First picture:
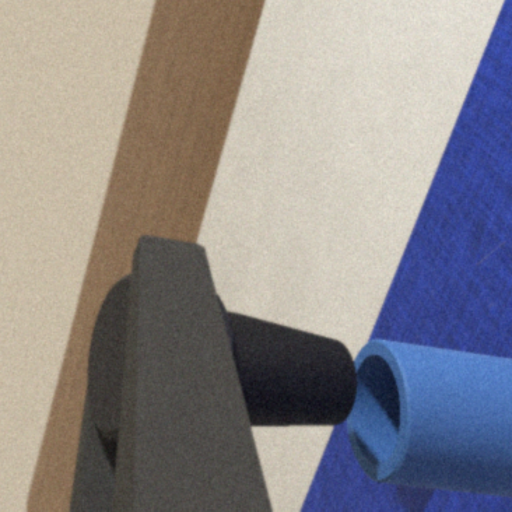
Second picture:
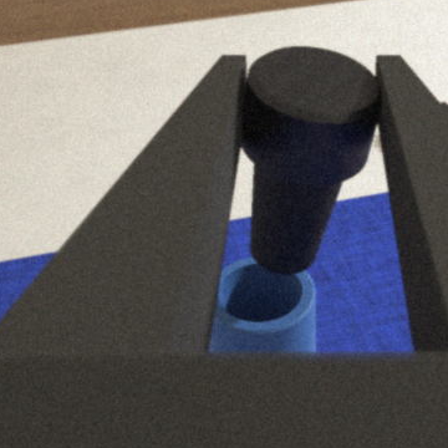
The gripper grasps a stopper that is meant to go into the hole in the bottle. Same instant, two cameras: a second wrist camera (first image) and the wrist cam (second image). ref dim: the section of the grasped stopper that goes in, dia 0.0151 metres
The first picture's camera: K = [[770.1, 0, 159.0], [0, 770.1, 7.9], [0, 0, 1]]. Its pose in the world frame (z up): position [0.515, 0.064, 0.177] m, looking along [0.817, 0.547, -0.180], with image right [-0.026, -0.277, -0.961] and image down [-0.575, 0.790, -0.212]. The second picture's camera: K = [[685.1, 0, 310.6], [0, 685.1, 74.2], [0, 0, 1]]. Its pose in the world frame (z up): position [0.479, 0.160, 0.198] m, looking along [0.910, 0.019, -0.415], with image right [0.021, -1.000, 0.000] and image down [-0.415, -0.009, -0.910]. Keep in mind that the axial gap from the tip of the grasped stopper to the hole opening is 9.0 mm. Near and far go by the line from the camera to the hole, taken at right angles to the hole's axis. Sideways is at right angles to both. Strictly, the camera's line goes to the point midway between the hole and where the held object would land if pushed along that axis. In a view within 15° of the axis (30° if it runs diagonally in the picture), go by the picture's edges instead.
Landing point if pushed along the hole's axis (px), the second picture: (283, 287)
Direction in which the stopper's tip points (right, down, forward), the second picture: [-0.16, 0.85, 0.51]
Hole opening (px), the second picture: (260, 290)
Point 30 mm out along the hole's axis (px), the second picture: (255, 150)
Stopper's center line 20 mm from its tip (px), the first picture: (219, 366)
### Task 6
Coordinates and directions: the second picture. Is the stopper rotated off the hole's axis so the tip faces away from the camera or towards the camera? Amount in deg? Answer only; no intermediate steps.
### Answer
7 degrees away
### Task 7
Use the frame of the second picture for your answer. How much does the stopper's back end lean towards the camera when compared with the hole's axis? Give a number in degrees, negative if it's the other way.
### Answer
+7
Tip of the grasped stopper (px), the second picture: (283, 248)
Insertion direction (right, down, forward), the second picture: [0.00, 0.91, 0.42]
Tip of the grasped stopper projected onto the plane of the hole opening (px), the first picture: (384, 388)
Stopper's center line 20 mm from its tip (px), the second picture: (300, 161)
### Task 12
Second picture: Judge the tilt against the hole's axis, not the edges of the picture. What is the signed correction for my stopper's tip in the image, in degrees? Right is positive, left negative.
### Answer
9°
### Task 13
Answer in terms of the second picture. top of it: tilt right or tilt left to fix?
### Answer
left
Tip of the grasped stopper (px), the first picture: (331, 381)
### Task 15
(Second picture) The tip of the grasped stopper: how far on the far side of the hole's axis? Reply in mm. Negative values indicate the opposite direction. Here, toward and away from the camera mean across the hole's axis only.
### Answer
+0.5
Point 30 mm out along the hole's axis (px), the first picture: (193, 384)
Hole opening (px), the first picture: (374, 407)
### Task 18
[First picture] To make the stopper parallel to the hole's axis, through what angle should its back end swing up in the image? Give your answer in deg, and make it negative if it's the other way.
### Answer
0
